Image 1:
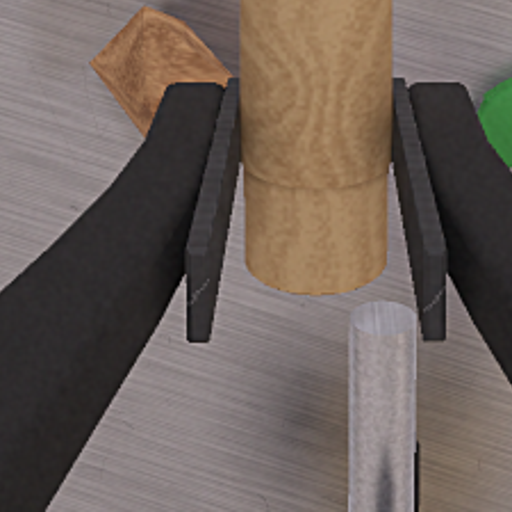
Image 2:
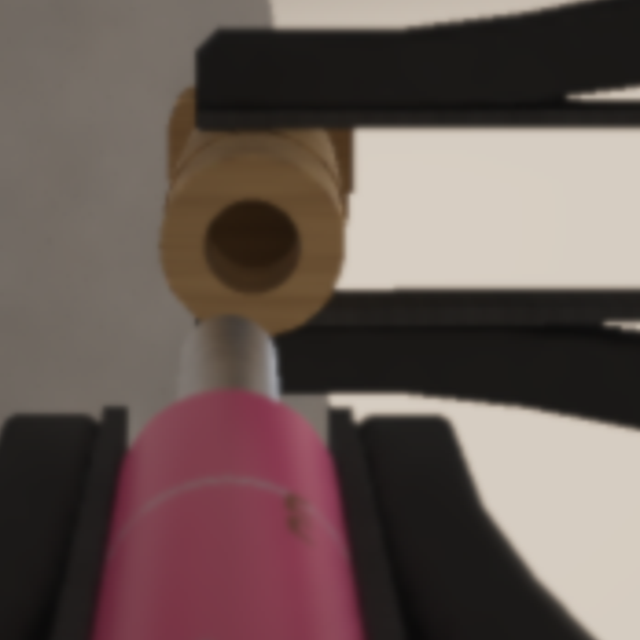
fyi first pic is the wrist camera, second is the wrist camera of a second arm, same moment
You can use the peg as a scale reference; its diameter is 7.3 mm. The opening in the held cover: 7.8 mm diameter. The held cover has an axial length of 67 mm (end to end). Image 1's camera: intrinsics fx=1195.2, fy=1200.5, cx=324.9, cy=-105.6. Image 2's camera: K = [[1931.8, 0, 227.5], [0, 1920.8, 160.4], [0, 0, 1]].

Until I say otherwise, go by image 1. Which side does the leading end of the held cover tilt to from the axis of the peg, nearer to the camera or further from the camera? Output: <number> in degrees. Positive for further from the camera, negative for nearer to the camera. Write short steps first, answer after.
Leading end at (316, 259)
20 mm back along its center line: (316, 78)
If it were straight, that would be at (316, 76)
The difference has a component of 1.9 px nearer to the camera
At about 3.08 px/mm, that's 1.9 / 3.08 = 0.6 mm
Its tail end leans asin(0.6 / 20) = 2° that way, so its leading end points further from the camera
So: 2

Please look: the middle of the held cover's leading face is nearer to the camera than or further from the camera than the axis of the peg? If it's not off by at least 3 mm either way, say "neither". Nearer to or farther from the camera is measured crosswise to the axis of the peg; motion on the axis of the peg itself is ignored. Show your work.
Image 1: leading end at (316, 259), peg at (383, 317)
Image 2: leading end at (252, 247), peg at (228, 360)
Let g be the gap along the axis, d the offset away from image 1's camera, and s the offset to the right in image 1
s ≈ -7.2 mm
In image 1 it looks 5.5 mm out along the axis: 0.88 g + 0.48 d + 0.01 s = 5.5
In image 2 it looks 1.9 mm across the axis (right is positive): -1.0 d + 0.03 s = 1.9
Solving: g = 7.5 mm, d = -2.1 mm
So: neither
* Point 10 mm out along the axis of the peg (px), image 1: (384, 230)
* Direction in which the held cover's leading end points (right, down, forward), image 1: [0.00, 0.98, 0.19]
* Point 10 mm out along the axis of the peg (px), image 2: (228, 327)
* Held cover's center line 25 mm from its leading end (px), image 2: (257, 191)
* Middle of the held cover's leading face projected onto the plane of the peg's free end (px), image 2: (253, 268)
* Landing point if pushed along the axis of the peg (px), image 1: (315, 327)

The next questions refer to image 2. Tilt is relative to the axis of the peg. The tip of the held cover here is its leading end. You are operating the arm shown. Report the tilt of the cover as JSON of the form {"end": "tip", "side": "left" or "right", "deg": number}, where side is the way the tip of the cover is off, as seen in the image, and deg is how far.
{"end": "tip", "side": "left", "deg": 2}

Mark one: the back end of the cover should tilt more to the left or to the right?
left
